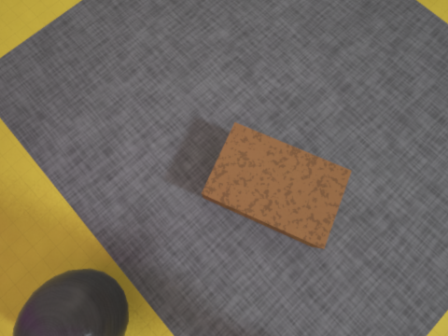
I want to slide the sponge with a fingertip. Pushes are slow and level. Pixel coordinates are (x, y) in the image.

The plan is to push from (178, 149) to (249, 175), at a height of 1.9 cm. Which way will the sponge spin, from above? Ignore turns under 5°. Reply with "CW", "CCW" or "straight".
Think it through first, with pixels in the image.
In the image, it goes mostly right.
The center of mass is at (273, 185).
The push's line passes through the center of mass.
Pushing right, through the center of mass, slides it with almost no turn.
Answer: straight
